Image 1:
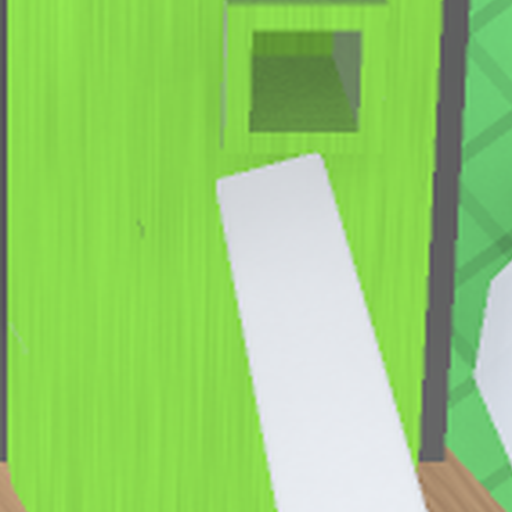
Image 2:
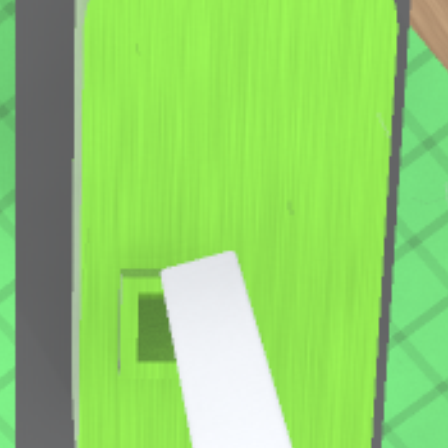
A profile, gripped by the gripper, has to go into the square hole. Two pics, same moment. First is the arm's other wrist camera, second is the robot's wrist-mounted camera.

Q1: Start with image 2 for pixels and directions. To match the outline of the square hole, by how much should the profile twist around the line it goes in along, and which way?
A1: Clockwise, 16.8°.

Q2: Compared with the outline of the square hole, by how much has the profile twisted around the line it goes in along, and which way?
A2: Anticlockwise, 16.8°.

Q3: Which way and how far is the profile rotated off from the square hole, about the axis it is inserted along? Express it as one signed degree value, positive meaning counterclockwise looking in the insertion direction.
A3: +16.8°

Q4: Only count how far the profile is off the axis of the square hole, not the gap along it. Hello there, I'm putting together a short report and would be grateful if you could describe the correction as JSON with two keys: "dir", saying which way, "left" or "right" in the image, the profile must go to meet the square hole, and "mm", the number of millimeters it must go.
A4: {"dir": "left", "mm": 4.9}

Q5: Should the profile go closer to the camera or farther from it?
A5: Farther

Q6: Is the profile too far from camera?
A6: No

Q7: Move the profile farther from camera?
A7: Yes
